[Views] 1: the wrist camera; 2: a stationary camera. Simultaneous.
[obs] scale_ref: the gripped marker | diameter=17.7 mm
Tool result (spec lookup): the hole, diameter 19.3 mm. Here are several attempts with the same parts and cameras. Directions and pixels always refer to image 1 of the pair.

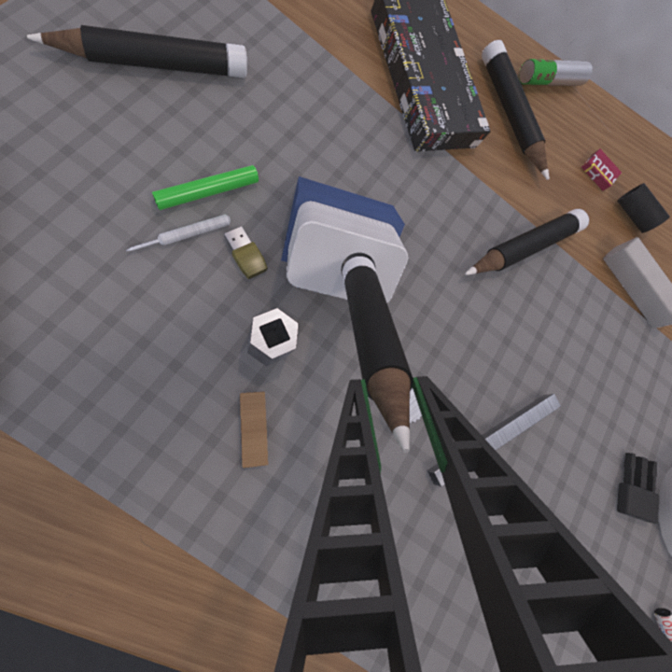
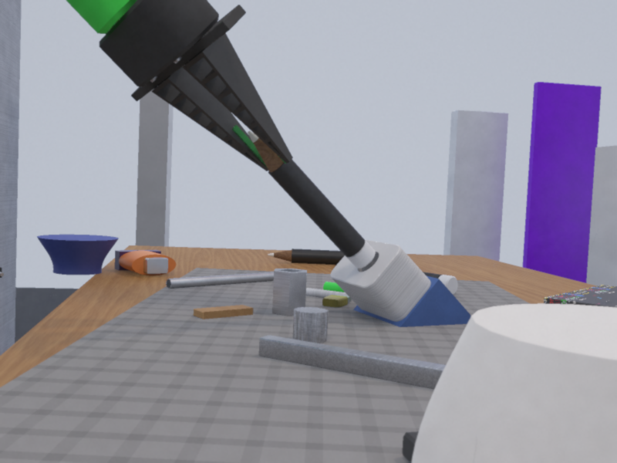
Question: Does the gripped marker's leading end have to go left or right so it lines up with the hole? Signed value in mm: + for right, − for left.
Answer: 0.1

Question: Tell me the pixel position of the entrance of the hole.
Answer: (358, 268)

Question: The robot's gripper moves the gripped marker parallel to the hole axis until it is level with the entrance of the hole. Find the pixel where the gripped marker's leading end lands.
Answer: (358, 269)

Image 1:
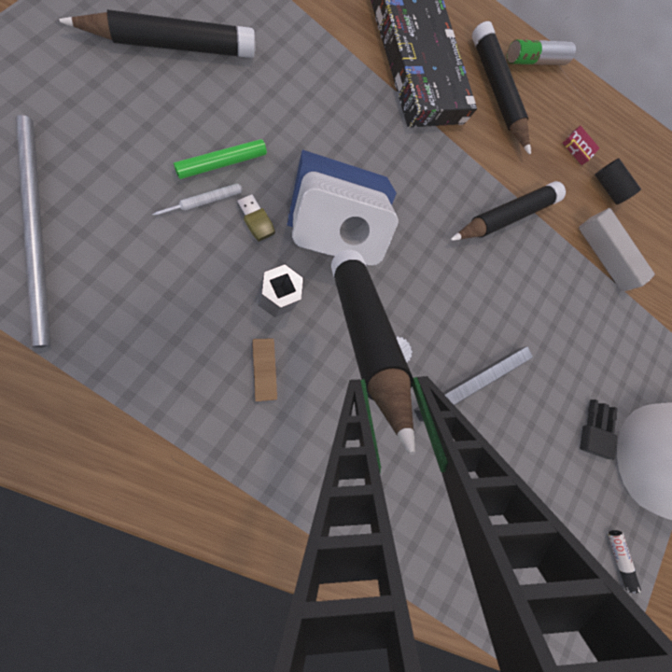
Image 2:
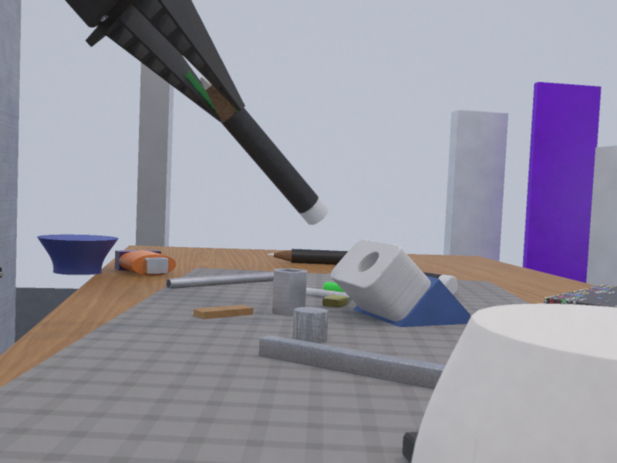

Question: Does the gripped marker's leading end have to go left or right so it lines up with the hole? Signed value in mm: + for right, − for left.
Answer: 8.4

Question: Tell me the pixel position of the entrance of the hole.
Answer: (354, 231)

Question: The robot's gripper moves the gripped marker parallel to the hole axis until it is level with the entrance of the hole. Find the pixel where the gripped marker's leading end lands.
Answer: (340, 229)

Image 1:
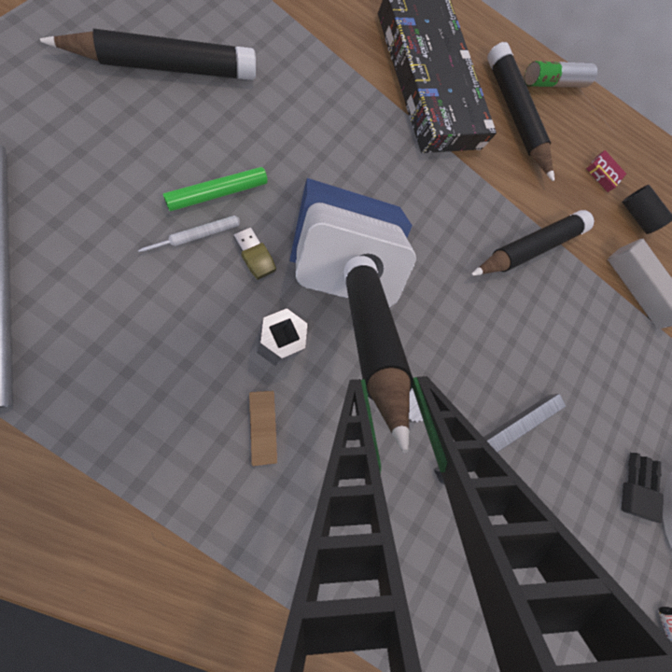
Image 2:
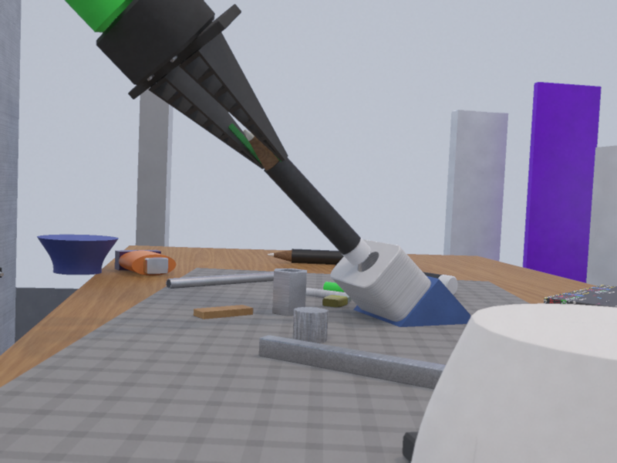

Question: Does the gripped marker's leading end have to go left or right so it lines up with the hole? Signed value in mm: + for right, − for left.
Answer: 3.7

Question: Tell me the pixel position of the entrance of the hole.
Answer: (366, 269)

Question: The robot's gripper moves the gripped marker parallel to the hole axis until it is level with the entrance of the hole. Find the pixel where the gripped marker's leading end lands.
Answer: (359, 267)

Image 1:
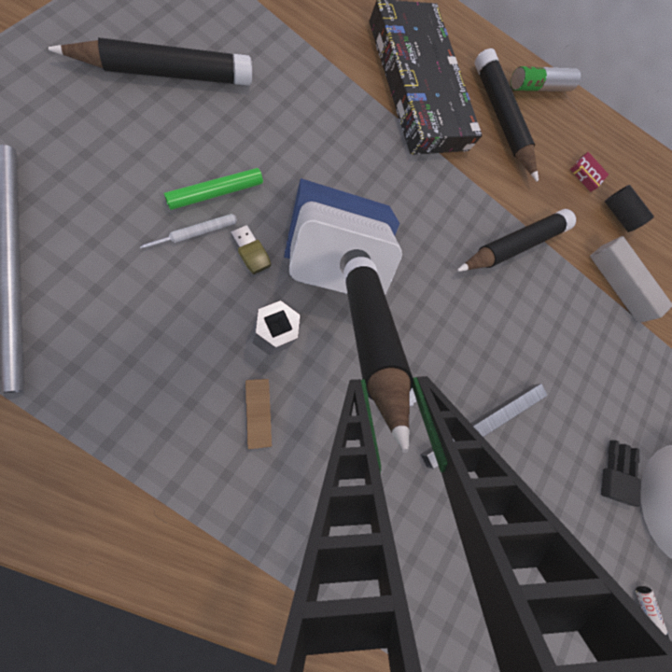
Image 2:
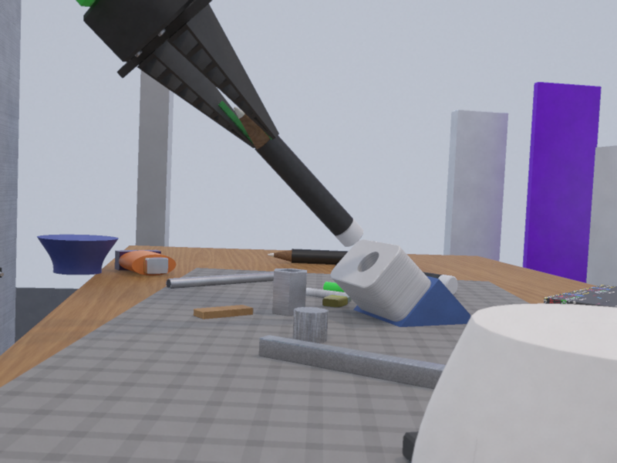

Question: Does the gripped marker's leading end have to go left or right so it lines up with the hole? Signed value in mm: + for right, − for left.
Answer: -1.3

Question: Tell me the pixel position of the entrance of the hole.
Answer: (355, 264)

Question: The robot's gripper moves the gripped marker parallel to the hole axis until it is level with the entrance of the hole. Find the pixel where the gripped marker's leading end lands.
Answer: (356, 257)
